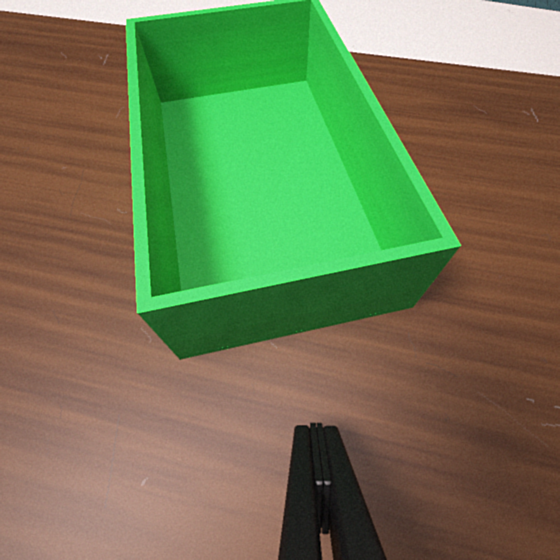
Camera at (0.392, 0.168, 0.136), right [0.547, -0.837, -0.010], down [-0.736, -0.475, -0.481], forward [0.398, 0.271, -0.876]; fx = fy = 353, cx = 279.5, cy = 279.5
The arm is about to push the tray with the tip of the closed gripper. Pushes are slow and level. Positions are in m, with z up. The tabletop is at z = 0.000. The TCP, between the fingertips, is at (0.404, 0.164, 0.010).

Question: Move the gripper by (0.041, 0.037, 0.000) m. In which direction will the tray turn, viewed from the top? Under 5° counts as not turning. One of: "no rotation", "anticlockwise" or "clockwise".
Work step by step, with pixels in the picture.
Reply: The push goes from (315, 444) to (286, 292).
In the picture, it goes mostly up.
The center of mass is at (258, 162). Projected to the push's height, it's at (259, 172).
The push's line passes through the center of mass.
Pushing up, through the center of mass, slides it with almost no turn.
Answer: no rotation
